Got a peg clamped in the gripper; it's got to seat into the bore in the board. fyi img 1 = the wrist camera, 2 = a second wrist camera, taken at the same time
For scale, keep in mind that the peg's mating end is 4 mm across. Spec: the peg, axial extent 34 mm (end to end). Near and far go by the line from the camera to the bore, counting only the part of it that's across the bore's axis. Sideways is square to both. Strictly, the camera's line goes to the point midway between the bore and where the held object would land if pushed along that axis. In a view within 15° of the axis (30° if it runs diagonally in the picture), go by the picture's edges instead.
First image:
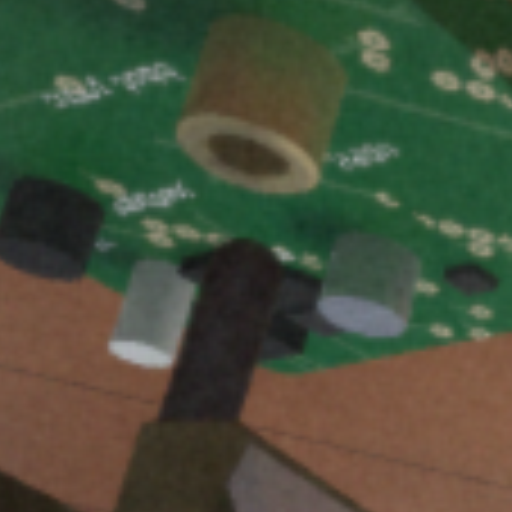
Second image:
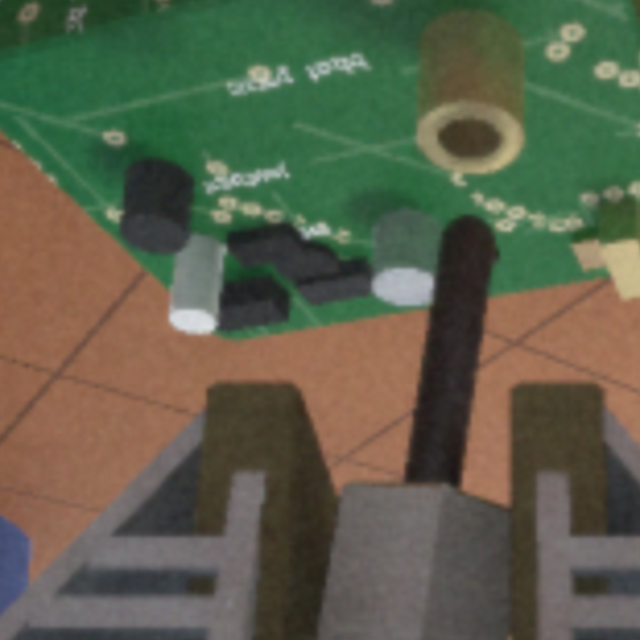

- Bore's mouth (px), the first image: (247, 160)
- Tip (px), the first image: (255, 242)
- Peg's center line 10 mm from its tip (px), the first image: (210, 382)
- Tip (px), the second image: (471, 218)
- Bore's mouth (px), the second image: (469, 143)
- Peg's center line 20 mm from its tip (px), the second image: (432, 482)
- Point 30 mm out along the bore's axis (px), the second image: (463, 532)
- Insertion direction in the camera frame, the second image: [0.00, -0.94, 0.35]
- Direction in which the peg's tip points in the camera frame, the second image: [0.13, -0.97, 0.22]
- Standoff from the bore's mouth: 4.7 mm
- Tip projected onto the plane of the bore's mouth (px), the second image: (472, 164)
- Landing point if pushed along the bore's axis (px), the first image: (273, 183)
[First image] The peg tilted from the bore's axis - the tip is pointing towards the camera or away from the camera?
Towards
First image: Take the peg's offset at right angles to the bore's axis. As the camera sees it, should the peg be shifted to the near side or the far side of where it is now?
the near side
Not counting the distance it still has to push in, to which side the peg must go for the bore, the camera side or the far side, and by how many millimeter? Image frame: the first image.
To the camera side, 1.7 mm.
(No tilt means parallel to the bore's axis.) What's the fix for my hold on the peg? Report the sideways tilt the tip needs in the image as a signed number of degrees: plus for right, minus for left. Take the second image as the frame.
-7°
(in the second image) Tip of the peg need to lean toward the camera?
No
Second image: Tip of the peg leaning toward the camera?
Yes
